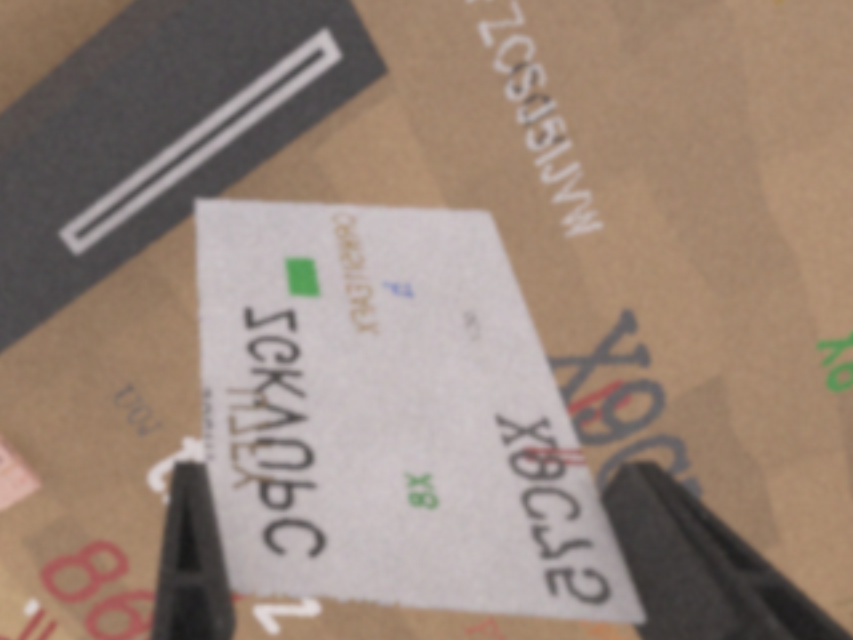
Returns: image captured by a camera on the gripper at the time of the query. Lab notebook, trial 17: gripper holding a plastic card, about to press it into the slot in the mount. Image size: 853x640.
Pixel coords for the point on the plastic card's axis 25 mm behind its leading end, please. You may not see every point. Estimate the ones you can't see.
(358, 293)
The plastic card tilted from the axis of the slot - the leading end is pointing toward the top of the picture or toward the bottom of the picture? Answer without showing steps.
up
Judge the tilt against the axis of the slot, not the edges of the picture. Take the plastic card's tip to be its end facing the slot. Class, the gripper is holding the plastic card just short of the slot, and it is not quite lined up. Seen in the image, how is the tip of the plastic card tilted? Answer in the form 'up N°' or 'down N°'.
up 17°
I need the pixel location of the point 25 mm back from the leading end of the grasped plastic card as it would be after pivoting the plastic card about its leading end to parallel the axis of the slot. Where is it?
(383, 254)
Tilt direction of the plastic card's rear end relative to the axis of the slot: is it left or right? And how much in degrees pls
left, 5°
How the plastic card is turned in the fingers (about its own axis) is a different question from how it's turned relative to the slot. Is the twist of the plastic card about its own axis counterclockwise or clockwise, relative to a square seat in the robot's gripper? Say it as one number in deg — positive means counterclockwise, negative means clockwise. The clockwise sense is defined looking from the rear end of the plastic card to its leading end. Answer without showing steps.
1
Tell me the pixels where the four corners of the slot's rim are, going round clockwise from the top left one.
(74, 233), (318, 47), (324, 56), (80, 240)
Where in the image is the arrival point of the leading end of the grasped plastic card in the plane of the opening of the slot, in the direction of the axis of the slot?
(332, 197)
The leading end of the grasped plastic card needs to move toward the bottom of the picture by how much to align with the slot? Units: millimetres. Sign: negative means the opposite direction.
-9
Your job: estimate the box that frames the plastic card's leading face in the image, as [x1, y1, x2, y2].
[202, 198, 481, 214]
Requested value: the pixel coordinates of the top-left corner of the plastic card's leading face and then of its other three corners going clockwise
(203, 198), (481, 210), (479, 214), (202, 202)
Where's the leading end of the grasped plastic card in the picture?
(340, 206)
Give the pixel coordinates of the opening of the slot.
(192, 149)
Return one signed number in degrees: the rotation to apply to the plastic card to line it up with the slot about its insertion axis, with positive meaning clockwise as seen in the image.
-38
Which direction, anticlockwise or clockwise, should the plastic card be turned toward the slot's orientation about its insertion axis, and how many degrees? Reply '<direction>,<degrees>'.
anticlockwise,38
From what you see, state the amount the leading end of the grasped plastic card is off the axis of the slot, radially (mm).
29 mm
